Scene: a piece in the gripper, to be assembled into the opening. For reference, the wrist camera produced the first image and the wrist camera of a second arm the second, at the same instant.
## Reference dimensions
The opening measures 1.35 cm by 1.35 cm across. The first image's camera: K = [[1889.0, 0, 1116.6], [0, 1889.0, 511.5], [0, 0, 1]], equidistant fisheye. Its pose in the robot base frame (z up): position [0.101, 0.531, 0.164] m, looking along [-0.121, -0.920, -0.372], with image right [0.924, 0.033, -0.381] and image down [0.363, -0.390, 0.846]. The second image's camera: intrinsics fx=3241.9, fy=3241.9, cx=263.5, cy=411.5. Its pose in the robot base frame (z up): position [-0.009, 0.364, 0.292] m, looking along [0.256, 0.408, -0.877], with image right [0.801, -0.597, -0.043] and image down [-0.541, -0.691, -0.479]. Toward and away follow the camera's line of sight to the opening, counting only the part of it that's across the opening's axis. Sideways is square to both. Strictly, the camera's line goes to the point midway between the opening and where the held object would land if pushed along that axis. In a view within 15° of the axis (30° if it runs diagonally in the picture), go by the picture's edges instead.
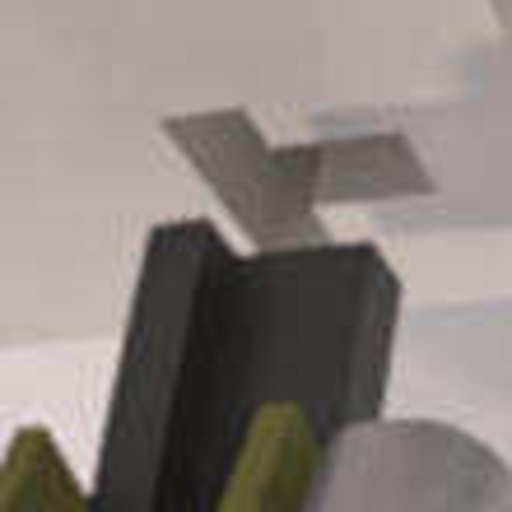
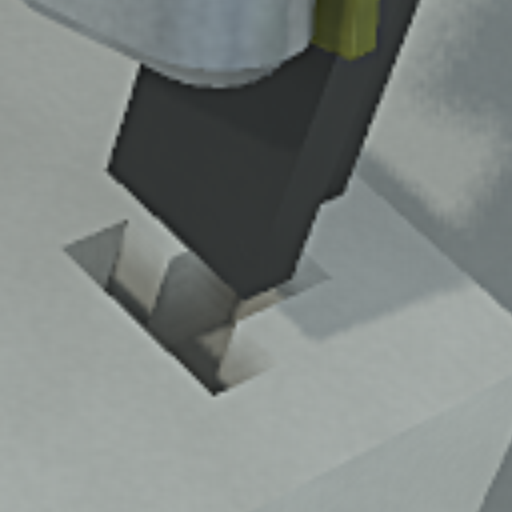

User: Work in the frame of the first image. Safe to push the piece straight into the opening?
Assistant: Yes. It's lined up and straight, so slide it straight in.
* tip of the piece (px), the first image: (293, 263)
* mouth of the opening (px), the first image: (312, 175)
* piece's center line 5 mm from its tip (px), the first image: (277, 344)
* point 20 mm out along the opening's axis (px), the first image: (249, 503)
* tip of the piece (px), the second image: (245, 211)
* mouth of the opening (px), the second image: (219, 283)
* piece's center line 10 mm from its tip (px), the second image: (293, 79)
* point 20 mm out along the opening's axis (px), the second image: (315, 20)
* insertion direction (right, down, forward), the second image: [-0.27, 0.69, 0.68]
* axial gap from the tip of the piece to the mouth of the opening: 5.8 mm
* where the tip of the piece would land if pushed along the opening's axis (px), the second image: (218, 283)
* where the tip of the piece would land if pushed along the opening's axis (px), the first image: (312, 175)
